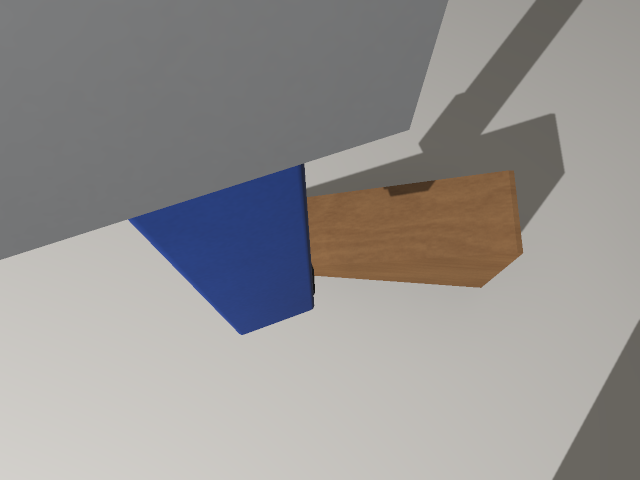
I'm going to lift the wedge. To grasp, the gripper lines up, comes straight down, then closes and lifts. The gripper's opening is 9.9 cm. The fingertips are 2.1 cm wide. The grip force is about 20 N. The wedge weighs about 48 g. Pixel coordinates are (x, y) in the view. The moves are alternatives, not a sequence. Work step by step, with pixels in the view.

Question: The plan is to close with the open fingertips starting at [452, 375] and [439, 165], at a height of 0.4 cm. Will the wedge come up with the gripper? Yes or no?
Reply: Way in: clear.
The fingers overlap it by 3.8 cm from their tips.
Width at the pads: 3.5 cm
Once gripped, the pads press on it head-on.
Weight: about 48 g
Center of mass: [407, 234], 2.0 cm horizontally from the middle of where it's gripped
The pads can hold that.
Answer: Yes

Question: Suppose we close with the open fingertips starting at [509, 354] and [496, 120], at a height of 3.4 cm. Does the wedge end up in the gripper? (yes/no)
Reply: Way in: clear.
The fingers overlap it by 0.9 cm from their tips.
Width at the pads: 3.3 cm
Once gripped, the pads press on it head-on.
Weight: about 48 g
Center of mass: [407, 234], 3.1 cm horizontally from the middle of where it's gripped
The pads can hold that.
Answer: yes
